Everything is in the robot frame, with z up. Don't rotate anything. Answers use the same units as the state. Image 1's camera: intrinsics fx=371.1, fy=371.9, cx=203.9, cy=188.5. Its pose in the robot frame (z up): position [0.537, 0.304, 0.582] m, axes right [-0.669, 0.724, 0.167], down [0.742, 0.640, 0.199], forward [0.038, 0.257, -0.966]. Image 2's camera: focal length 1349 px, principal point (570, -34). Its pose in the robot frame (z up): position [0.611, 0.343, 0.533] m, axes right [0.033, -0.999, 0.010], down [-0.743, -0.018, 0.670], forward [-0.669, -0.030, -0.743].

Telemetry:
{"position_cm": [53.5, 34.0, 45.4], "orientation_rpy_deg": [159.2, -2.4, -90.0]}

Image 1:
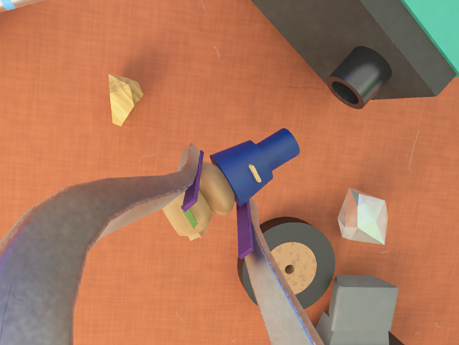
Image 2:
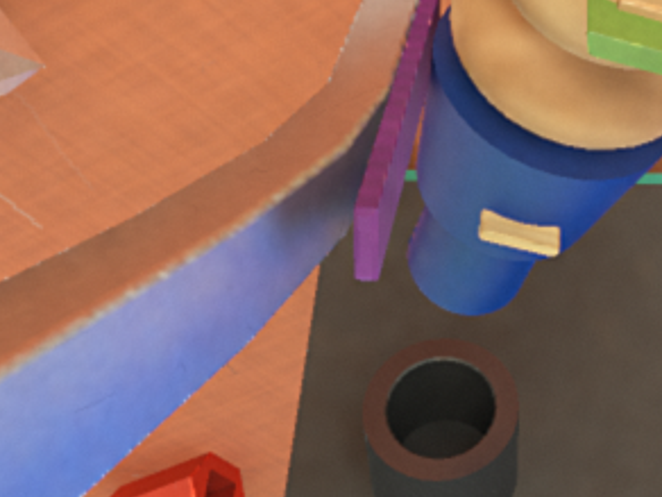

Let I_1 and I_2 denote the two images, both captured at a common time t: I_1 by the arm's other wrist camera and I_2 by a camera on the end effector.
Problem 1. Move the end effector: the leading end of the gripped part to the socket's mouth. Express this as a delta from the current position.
[-2.5, 0.3, 0.0]
